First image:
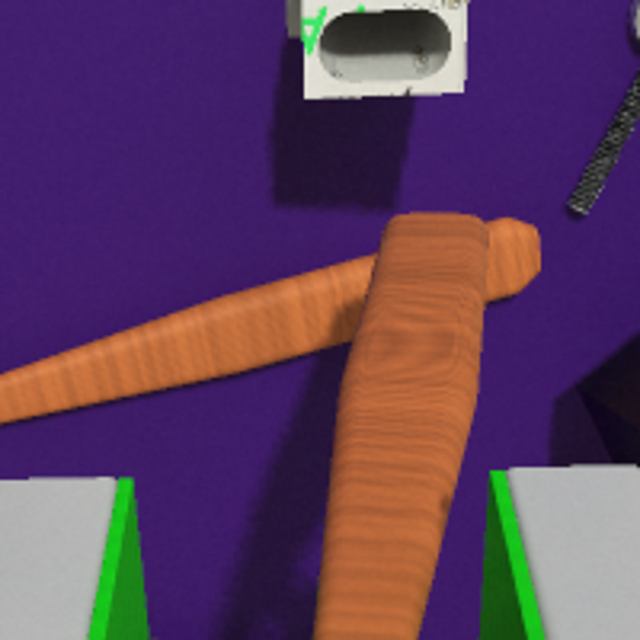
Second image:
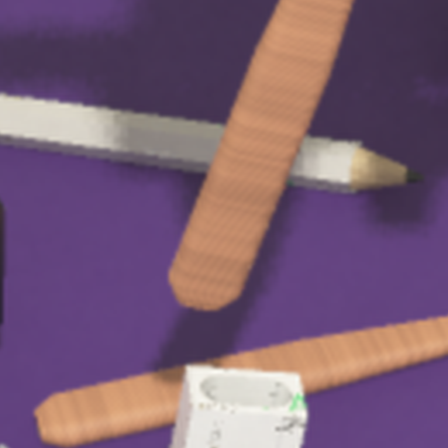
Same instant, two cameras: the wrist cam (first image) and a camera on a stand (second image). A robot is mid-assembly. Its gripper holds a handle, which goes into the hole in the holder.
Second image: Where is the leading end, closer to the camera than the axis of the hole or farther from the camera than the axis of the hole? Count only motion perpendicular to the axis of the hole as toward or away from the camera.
Farther
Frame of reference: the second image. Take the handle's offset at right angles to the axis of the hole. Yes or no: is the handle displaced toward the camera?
No
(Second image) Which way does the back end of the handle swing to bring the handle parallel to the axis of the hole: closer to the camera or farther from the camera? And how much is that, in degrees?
2° farther
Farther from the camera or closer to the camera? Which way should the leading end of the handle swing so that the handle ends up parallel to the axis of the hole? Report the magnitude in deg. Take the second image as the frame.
2° closer
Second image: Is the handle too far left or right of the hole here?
left
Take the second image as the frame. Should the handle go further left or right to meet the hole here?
right
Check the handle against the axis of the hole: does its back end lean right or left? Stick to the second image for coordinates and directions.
Right
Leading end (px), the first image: (437,226)
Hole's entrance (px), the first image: (384,46)
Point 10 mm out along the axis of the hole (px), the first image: (389,70)
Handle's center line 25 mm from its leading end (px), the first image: (424,297)
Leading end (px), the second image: (197,302)
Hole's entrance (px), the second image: (246,391)
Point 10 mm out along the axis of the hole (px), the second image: (256,342)
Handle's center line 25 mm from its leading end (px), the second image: (242,189)
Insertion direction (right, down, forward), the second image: [-0.19, 0.85, 0.49]
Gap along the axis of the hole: 2.0 mm
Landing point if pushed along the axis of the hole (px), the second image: (195,311)
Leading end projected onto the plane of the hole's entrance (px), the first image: (436,220)
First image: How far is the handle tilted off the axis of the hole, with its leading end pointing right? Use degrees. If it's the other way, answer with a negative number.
+7
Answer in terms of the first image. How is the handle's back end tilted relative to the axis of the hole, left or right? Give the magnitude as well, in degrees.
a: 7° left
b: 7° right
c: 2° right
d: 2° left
a
